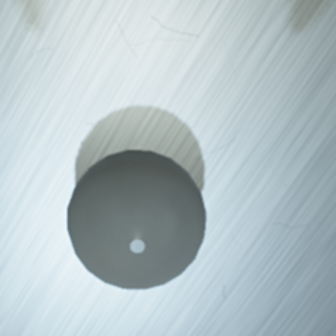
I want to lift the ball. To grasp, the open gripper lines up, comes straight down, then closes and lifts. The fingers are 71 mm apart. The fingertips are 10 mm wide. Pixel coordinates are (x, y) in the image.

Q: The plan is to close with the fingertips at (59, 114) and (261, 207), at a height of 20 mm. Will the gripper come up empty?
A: Yes
